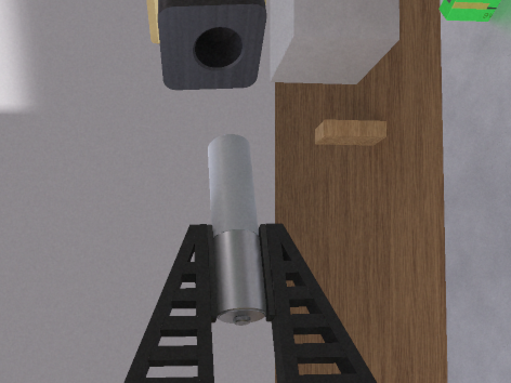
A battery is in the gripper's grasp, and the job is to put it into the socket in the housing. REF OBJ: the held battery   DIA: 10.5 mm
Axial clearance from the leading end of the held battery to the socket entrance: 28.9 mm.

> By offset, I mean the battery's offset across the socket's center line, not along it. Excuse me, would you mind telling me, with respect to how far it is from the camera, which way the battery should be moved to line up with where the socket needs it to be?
Nearer the camera
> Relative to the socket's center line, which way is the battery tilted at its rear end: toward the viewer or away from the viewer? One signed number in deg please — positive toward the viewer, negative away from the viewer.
0.0
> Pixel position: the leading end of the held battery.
(228, 147)
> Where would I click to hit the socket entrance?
(218, 50)
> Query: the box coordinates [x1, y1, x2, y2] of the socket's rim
[195, 29, 242, 69]
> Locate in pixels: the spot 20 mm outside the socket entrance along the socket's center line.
(222, 107)
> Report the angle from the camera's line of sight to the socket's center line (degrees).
40.2°
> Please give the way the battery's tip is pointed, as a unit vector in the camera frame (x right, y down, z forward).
[-0.02, -0.91, 0.42]
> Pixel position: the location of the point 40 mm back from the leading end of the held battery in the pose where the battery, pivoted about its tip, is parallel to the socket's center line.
(240, 299)
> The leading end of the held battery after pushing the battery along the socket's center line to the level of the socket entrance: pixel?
(222, 63)
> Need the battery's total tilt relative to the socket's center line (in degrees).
0.0°
